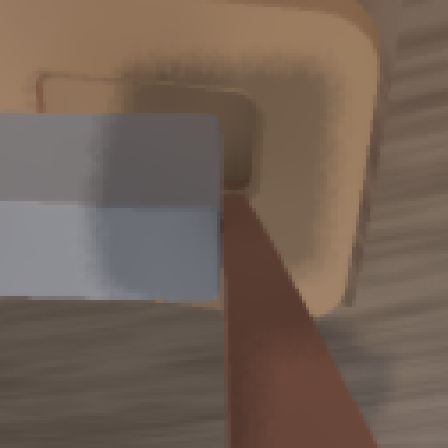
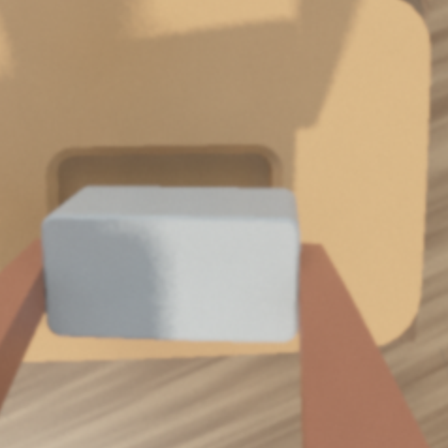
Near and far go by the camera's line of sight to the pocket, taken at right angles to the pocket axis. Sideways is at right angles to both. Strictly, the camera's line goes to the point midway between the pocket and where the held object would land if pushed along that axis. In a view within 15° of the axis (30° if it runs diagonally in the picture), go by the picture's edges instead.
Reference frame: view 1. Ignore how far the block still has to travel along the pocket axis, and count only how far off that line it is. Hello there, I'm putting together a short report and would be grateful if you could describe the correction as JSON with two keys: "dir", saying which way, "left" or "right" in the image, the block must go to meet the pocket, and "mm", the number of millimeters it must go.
{"dir": "right", "mm": 4.0}

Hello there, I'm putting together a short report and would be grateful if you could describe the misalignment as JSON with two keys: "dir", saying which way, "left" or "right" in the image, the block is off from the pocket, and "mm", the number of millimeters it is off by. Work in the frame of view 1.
{"dir": "left", "mm": 4.0}

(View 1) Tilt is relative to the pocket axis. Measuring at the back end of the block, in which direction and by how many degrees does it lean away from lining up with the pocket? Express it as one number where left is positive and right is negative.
-10°

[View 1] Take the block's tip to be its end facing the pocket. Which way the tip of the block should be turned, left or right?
It should be turned to the right.

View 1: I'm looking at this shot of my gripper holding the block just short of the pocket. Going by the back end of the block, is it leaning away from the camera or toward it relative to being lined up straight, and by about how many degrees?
Toward the camera, 5°

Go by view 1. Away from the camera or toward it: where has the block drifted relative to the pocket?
Toward it
